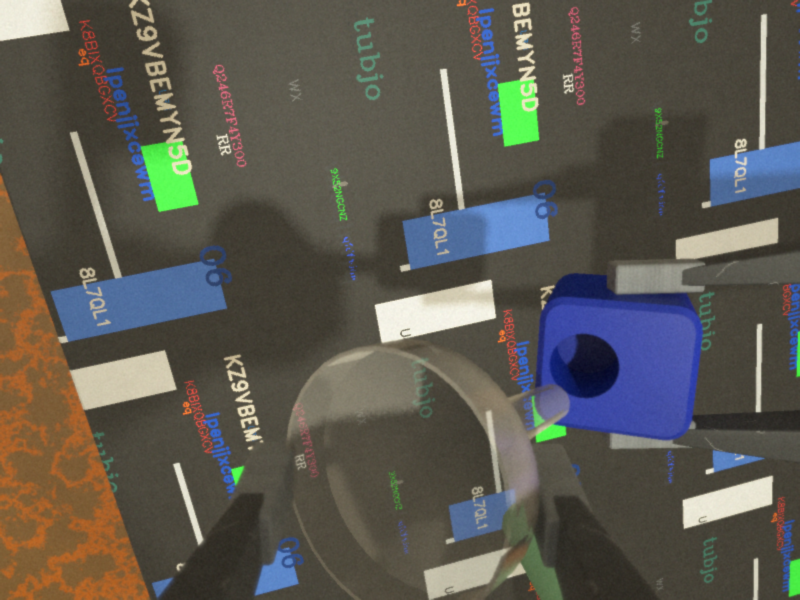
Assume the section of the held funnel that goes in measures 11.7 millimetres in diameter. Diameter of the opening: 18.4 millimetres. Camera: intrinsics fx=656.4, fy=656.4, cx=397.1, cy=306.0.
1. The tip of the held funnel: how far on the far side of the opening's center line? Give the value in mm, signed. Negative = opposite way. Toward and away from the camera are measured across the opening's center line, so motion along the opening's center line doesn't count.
7
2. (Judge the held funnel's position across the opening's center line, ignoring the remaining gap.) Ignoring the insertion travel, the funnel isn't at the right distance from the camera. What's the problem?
It's too far from the camera.
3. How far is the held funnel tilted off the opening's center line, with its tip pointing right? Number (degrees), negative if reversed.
18
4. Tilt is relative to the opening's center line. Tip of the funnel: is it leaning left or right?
Right.
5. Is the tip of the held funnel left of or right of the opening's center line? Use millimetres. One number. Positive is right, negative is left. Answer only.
-6
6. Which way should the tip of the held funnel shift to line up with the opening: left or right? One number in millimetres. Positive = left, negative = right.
-6
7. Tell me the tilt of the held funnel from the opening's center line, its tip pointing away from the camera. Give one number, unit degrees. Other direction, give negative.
3
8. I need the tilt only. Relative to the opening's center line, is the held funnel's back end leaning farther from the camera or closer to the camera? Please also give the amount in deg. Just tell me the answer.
Closer, 3 degrees
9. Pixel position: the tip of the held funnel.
(552, 401)
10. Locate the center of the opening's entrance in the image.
(584, 366)
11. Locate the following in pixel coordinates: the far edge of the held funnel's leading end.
(548, 418)
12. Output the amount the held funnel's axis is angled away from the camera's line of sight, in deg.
26 degrees
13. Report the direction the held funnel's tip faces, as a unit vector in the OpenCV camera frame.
[0.59, -0.08, 0.81]
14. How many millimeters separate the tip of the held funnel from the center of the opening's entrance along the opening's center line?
14 mm
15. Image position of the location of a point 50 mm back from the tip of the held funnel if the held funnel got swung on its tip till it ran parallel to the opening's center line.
(526, 491)
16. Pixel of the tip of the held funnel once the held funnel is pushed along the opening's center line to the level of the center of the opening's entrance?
(557, 385)
